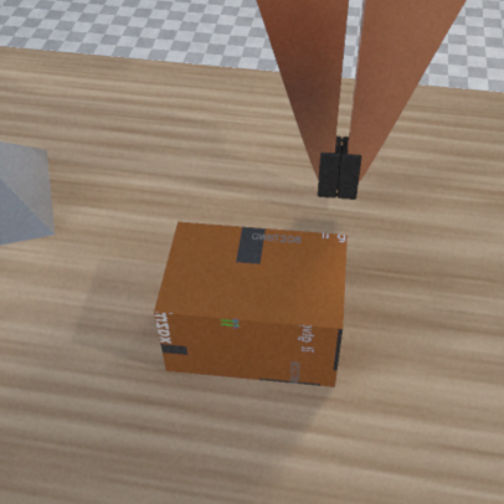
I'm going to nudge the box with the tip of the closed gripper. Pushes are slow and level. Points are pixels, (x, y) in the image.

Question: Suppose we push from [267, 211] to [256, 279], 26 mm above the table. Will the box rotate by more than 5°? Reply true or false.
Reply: false
